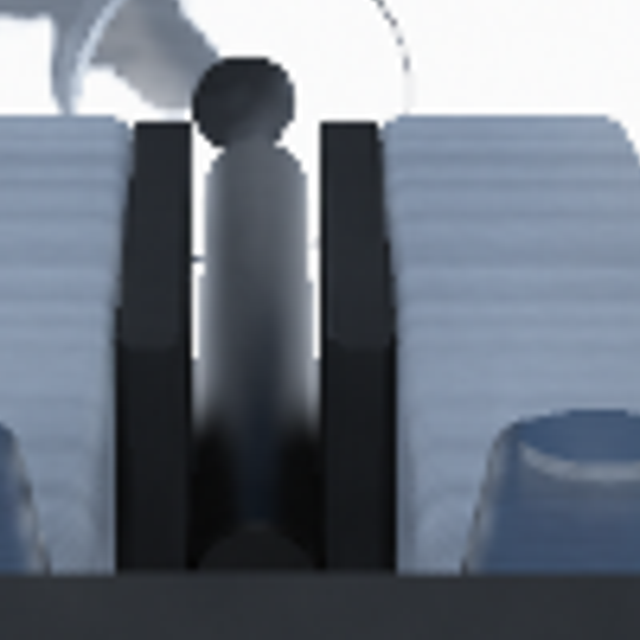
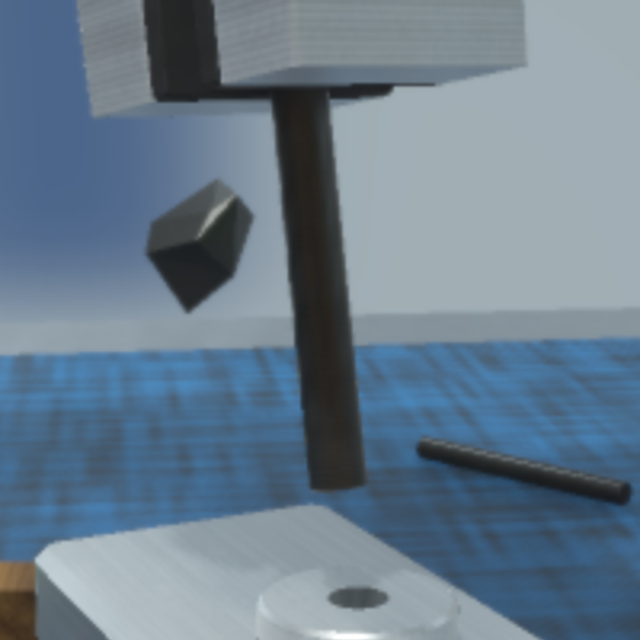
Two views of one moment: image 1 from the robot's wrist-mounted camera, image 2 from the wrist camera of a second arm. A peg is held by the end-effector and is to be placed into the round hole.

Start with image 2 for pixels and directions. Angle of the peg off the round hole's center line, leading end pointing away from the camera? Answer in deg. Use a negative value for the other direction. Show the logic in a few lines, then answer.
If it were straight, the peg would be seen about 73° from end-on
It's seen about 83° from end-on
Its tail end leans 83 - 73 = 10° farther from the camera, so its leading end points closer to the camera
=> -10
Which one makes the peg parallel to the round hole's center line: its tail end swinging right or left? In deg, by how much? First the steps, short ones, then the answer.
Leading end at (338, 488)
30 mm back along its center line: (301, 120)
If it were straight, that would be at (339, 118)
The difference has a component of 38.8 px left
At about 12.6 px/mm, that's 38.8 / 12.6 = 3.1 mm
Its tail end leans asin(3.1 / 30) = 6° that way, so its leading end points right
=> right, 6°
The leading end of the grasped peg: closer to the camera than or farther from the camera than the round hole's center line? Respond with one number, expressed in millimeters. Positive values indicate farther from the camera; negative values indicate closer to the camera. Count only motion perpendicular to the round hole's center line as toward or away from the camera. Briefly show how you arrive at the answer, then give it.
Image 2: leading end at (338, 488), round hole at (358, 597)
Image 1: leading end at (256, 187), round hole at (244, 104)
Let g be the gap along the axis, d the offset away from image 2's camera, and s the offset to the right in image 2
s ≈ -1.6 mm
In image 2 it looks 8.9 mm out along the axis: 0.94 g + 0.35 d = 8.9
In image 1 it looks 3.4 mm out along the axis: 0.35 g - 0.89 d - 0.29 s = 3.4
Solving: g = 9.3 mm, d = 0.4 mm
=> 0.4
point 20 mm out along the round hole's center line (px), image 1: (332, 238)
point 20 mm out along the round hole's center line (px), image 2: (359, 362)
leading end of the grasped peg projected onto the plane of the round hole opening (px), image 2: (338, 596)
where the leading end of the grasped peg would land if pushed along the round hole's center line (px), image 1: (218, 126)
